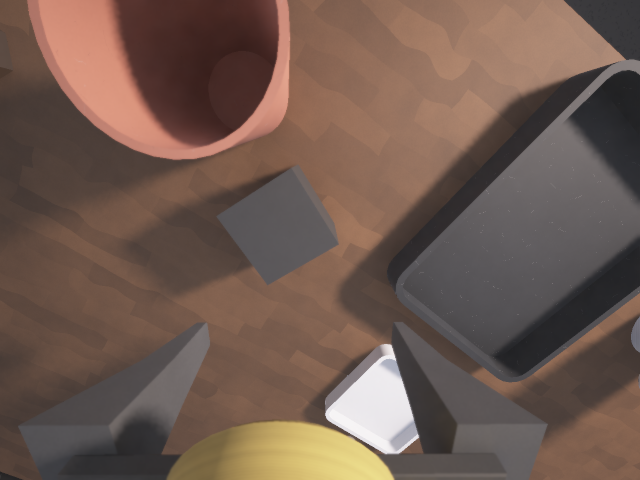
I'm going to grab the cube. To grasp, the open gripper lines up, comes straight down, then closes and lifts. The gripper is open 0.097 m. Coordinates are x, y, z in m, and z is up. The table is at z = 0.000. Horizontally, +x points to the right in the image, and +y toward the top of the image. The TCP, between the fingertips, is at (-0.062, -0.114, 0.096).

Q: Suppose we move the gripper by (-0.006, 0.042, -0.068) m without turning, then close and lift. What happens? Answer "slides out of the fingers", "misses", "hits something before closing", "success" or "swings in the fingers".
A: success
